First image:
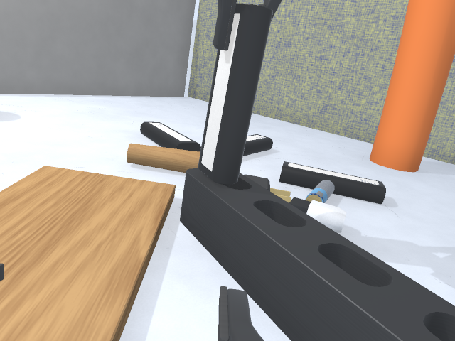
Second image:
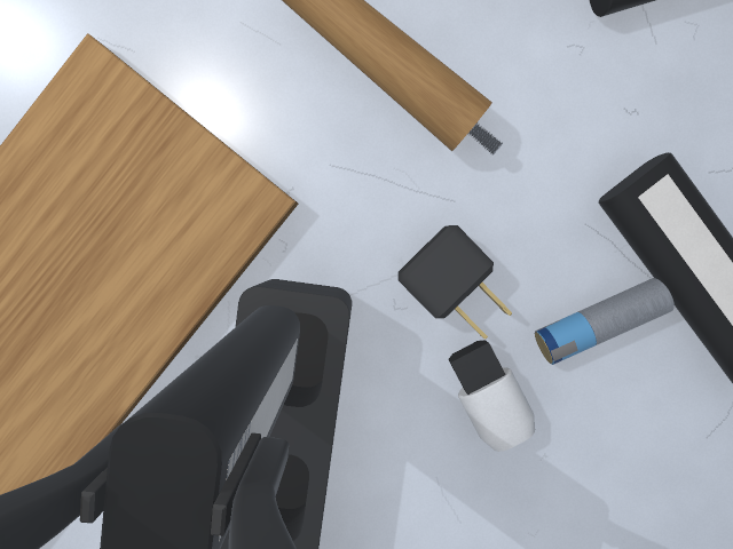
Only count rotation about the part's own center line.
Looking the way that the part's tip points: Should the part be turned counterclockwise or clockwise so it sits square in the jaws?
Counterclockwise
